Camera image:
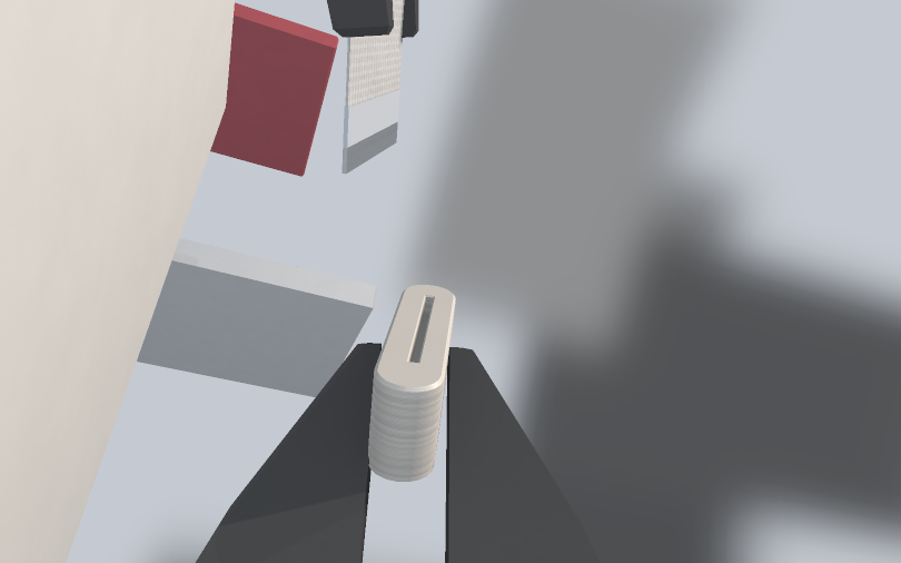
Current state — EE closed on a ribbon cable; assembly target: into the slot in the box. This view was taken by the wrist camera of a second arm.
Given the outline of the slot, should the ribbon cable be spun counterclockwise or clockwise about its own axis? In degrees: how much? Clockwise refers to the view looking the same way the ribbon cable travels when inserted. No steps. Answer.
counterclockwise, 7 degrees
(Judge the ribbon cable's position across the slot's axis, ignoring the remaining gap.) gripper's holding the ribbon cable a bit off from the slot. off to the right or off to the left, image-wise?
to the left
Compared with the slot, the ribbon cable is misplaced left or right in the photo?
Left
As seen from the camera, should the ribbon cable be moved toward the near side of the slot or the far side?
near
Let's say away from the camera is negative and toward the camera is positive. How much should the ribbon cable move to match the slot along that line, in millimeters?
+2 mm
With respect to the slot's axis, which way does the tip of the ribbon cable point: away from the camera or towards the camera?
away
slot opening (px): (422, 324)
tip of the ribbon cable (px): (372, 156)
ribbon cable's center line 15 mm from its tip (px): (377, 65)
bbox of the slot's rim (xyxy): [408, 295, 433, 362]
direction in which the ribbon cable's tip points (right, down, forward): [-0.09, 0.92, 0.38]
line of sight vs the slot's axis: 66 degrees
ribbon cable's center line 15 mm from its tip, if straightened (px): (378, 65)
